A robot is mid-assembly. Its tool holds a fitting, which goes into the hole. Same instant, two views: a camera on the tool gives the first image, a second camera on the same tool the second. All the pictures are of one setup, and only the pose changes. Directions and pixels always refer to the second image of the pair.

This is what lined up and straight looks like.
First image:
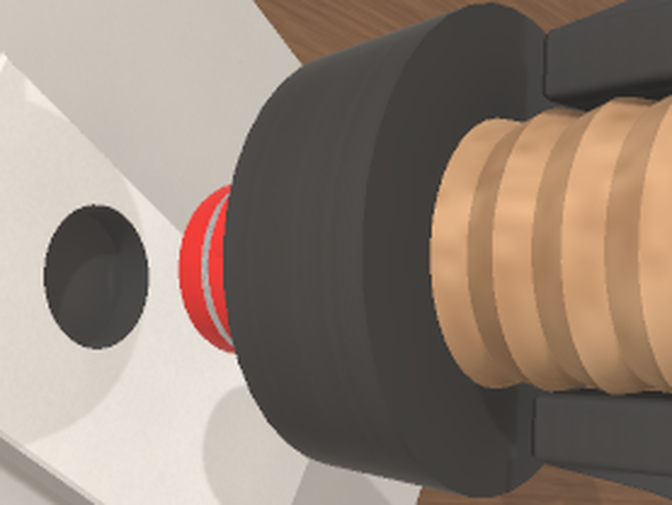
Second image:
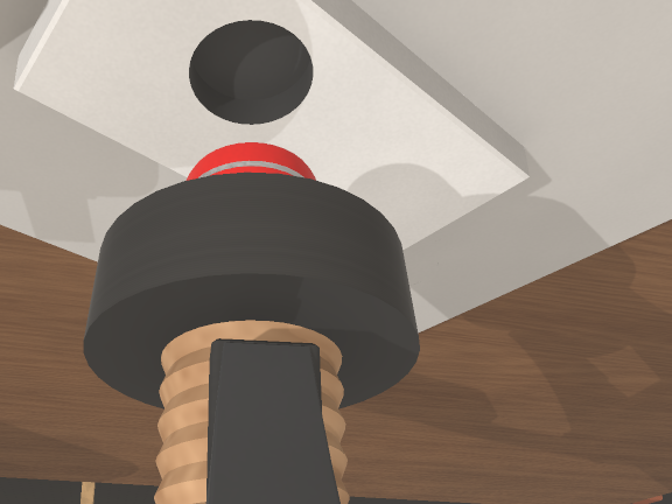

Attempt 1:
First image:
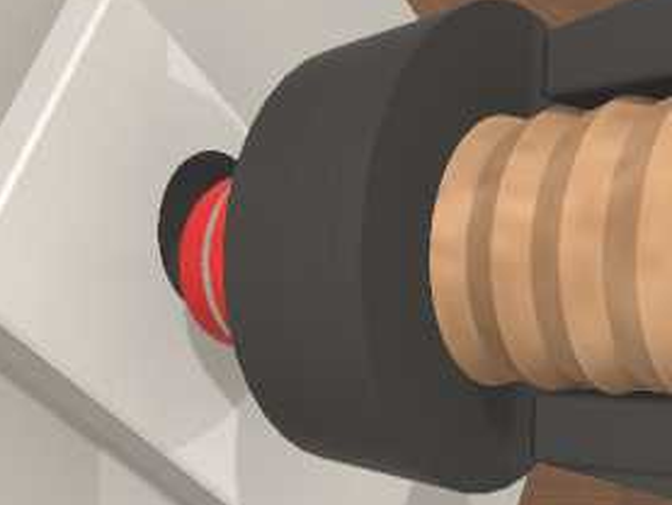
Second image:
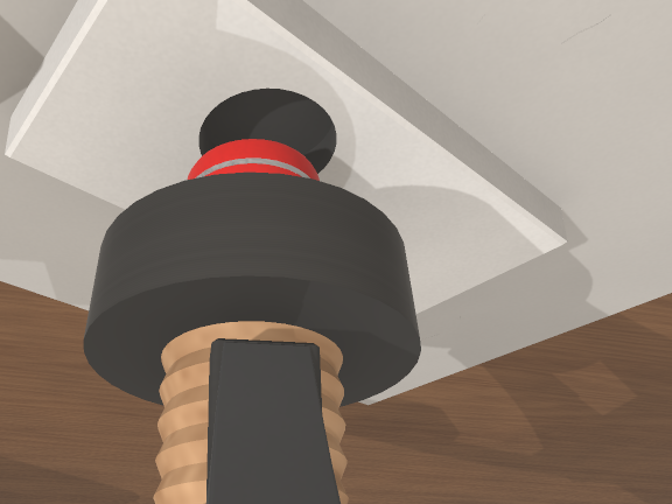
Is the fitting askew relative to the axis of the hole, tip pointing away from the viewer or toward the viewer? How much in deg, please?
Toward, 1°
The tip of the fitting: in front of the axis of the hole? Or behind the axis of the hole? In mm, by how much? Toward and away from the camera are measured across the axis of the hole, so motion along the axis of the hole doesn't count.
Behind, 4.0 mm
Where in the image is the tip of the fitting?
(253, 185)
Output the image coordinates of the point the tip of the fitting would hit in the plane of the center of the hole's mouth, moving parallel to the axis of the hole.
(253, 162)
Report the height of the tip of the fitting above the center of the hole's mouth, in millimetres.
4.6 mm

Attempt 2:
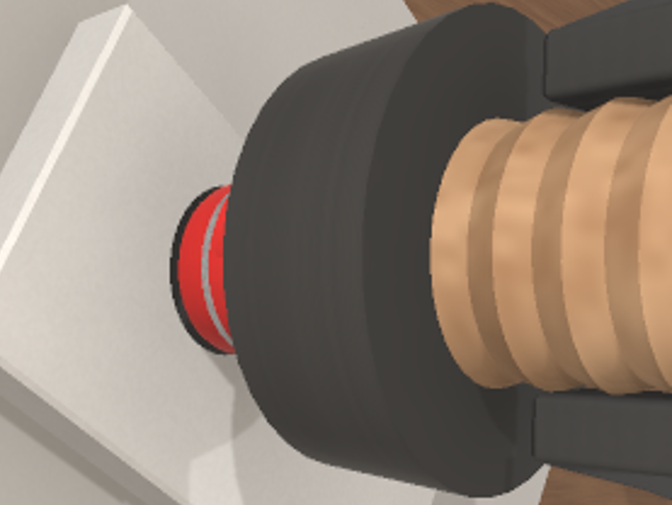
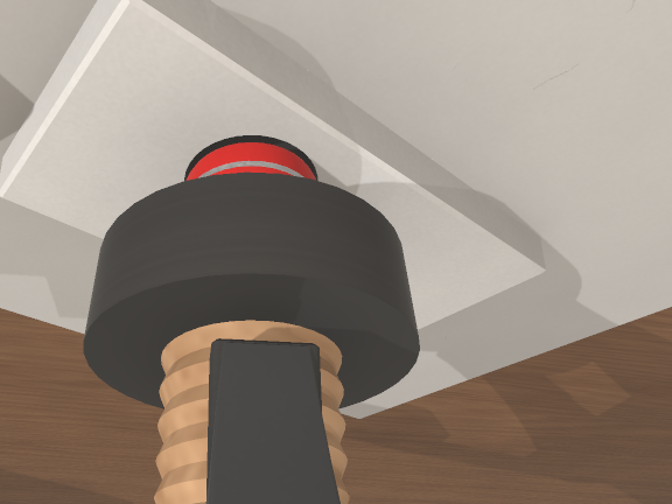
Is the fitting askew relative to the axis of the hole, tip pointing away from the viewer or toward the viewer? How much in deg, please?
0°
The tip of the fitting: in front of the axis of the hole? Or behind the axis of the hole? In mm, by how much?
In front, 0.1 mm
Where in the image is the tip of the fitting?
(251, 188)
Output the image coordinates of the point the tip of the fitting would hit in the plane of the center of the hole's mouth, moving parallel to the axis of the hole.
(251, 184)
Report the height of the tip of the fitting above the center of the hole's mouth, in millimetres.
0.8 mm
